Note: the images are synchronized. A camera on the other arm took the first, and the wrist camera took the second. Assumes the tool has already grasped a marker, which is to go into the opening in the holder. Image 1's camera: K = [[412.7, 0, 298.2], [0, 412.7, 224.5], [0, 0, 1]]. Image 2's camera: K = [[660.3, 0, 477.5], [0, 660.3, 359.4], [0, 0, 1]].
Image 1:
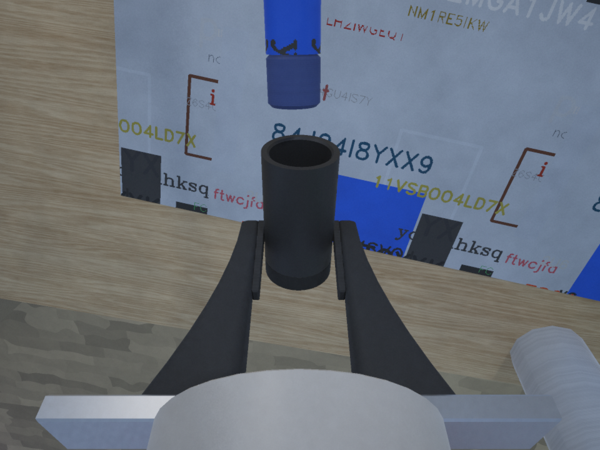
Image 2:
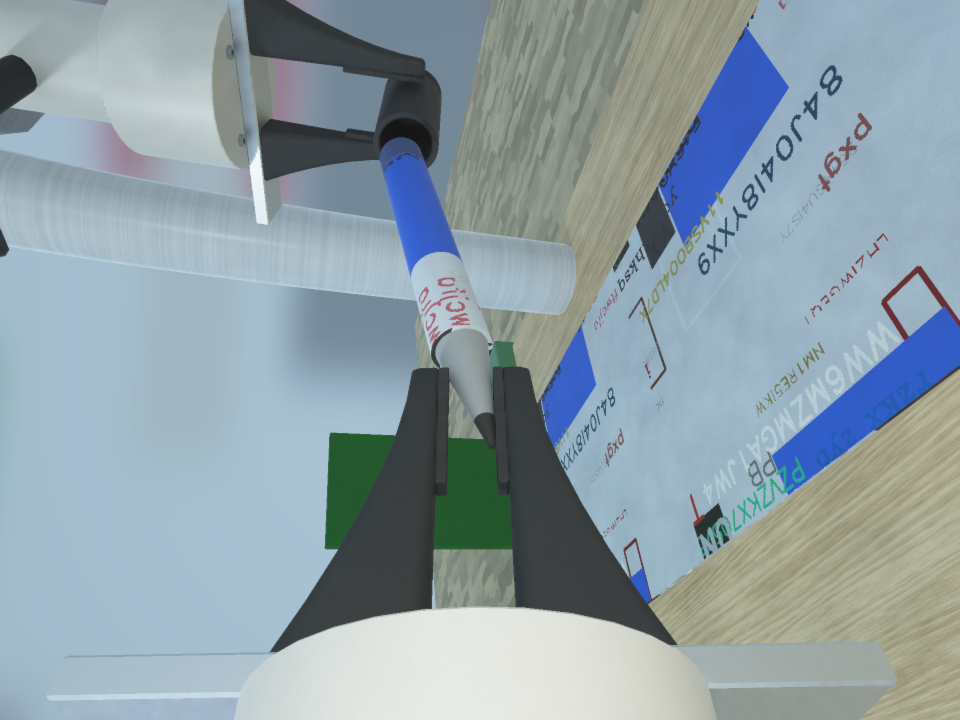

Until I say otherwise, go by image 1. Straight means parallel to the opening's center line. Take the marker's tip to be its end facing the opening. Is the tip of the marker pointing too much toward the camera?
Yes

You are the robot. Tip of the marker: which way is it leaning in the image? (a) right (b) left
a

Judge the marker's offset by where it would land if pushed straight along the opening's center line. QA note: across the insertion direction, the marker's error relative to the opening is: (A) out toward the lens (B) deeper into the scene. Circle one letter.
A

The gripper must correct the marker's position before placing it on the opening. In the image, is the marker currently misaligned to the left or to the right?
To the left

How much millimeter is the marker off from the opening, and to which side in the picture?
2.1 mm to the left

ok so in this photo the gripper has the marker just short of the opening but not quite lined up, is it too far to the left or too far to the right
too far to the left
